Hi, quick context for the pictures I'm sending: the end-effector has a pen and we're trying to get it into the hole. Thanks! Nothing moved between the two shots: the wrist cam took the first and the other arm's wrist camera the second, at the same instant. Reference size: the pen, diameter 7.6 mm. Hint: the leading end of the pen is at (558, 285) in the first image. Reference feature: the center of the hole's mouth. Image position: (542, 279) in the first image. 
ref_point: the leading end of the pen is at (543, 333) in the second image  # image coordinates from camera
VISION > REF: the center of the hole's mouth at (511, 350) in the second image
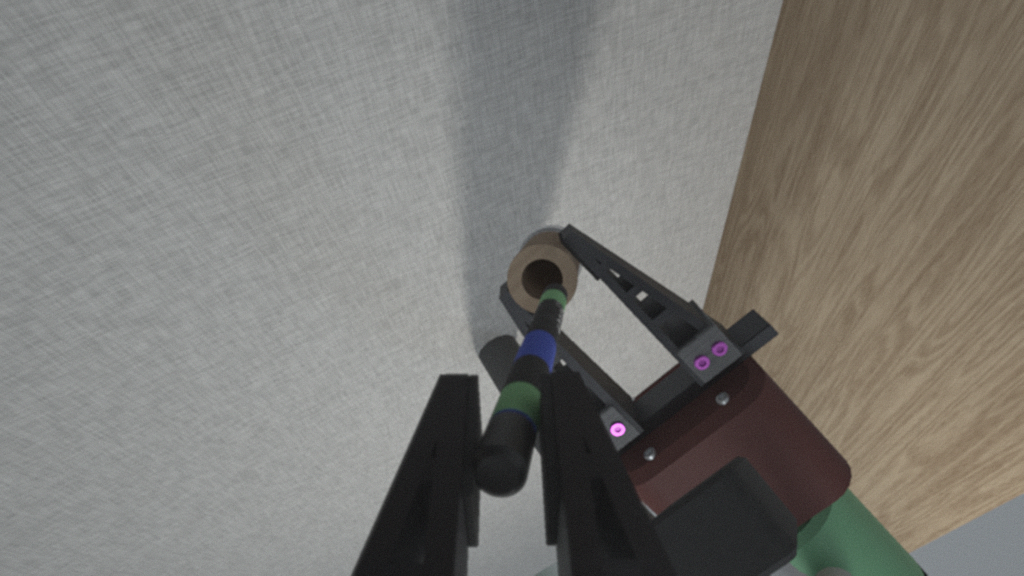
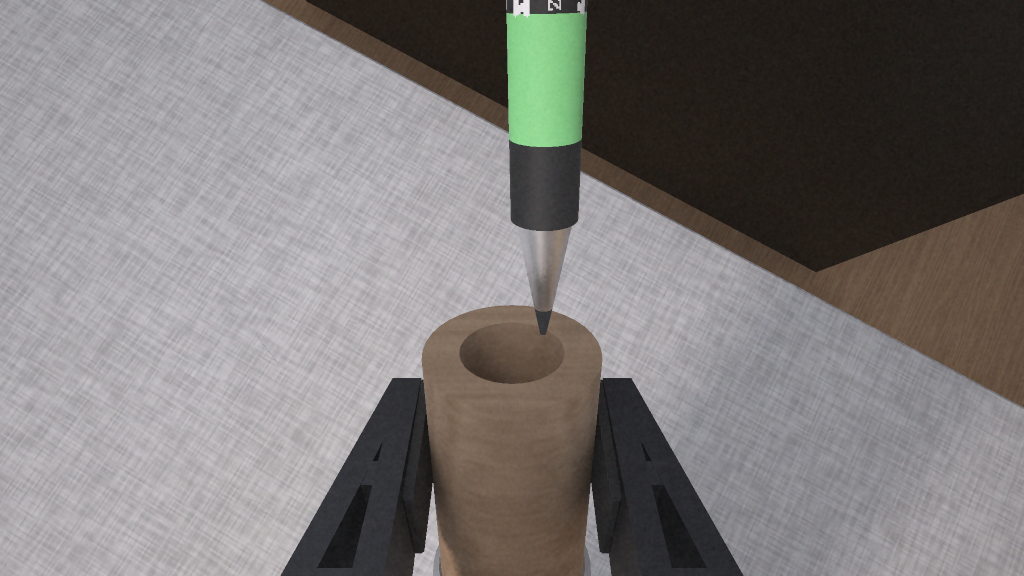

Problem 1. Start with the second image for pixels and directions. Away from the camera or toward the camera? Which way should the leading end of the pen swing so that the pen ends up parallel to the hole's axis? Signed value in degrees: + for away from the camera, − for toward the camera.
0
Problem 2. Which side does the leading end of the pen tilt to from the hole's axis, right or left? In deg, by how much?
Right, 1°
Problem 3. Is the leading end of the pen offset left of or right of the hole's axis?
Right
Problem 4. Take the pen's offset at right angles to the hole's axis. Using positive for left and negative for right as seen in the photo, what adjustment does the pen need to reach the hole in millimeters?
+4.0 mm
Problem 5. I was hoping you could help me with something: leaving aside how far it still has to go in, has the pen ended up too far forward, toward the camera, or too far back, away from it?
forward
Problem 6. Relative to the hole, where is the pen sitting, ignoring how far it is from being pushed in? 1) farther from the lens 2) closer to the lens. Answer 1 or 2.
2
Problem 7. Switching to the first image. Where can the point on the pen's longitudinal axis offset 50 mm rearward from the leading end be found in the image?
(545, 325)
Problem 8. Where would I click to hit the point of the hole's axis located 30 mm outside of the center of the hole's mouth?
(534, 298)
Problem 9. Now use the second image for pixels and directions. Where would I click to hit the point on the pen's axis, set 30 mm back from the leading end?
(545, 80)
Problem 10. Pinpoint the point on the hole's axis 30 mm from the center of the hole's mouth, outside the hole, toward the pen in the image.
(511, 129)
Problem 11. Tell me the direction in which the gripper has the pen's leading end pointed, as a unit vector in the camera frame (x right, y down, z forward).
[0.02, 0.88, 0.48]
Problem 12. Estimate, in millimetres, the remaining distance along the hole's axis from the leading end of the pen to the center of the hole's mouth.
5.9 mm
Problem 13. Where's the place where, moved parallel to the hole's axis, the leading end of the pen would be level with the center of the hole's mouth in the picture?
(541, 371)
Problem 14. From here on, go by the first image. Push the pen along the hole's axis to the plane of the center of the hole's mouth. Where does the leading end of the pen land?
(559, 281)
